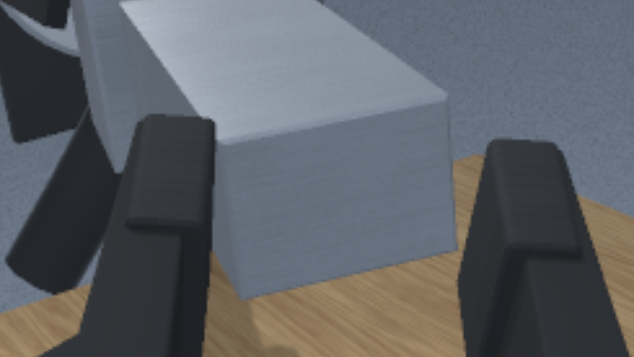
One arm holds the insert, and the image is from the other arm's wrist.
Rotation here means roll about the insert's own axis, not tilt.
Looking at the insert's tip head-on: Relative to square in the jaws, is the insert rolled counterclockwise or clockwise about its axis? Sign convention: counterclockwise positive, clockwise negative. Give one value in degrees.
20
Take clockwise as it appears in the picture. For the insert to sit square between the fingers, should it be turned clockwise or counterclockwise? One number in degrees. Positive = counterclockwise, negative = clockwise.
-20
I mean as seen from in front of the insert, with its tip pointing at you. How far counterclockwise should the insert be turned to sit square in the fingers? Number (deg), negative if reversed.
-20
